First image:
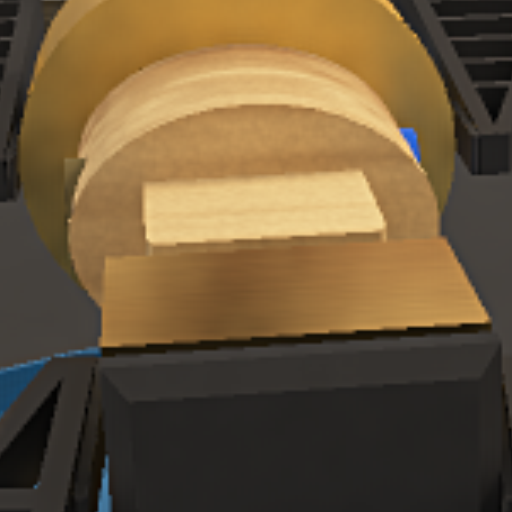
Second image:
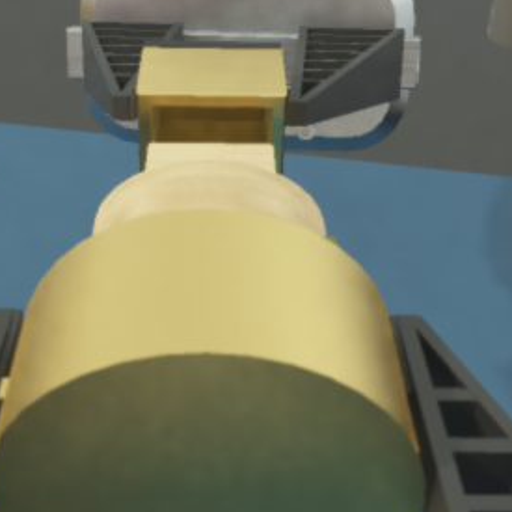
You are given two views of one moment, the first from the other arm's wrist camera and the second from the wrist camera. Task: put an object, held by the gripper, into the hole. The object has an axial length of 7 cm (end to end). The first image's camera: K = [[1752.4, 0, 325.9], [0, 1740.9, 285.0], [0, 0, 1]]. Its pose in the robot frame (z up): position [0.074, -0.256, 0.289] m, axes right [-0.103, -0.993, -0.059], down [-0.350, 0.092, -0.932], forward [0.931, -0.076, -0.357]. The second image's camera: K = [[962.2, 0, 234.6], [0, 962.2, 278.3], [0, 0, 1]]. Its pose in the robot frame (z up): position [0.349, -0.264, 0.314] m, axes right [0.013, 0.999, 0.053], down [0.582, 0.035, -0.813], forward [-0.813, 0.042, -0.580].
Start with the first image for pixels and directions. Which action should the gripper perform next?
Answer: It's lined up and straight, so push it straight in.
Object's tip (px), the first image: (269, 298)
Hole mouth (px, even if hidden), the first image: (280, 349)
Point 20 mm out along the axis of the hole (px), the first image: (262, 266)
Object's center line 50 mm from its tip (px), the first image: (237, 144)
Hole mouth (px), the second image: (211, 137)
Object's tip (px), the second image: (210, 172)
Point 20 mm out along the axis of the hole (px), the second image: (210, 198)
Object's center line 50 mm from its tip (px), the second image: (207, 378)
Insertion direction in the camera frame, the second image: [-0.01, -0.60, 0.80]
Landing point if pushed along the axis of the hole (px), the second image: (211, 137)
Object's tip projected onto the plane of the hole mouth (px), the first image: (280, 349)
